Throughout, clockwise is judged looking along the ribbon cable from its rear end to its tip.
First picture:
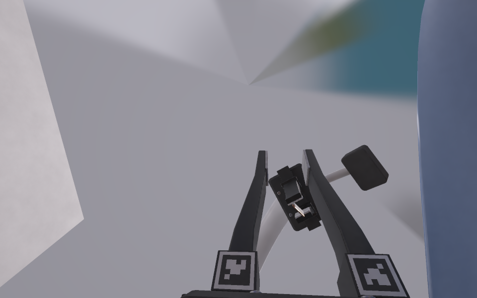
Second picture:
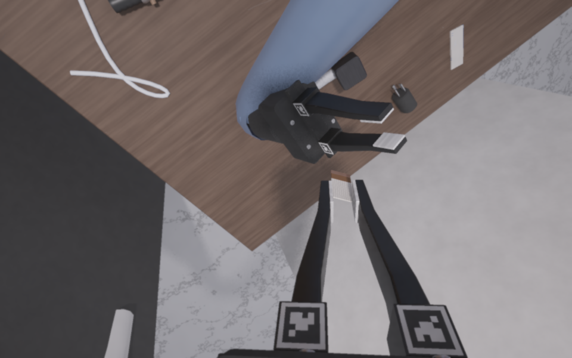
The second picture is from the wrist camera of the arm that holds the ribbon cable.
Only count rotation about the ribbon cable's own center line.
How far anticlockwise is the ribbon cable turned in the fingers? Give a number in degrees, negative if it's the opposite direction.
-18
